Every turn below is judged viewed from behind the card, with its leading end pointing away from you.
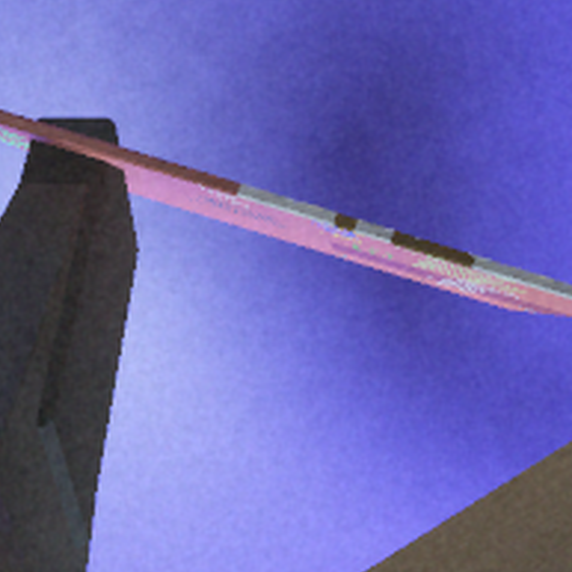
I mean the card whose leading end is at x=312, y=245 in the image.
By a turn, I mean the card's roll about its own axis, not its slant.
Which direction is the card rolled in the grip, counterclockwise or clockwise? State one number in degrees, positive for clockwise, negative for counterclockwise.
17
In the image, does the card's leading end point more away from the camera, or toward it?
Away
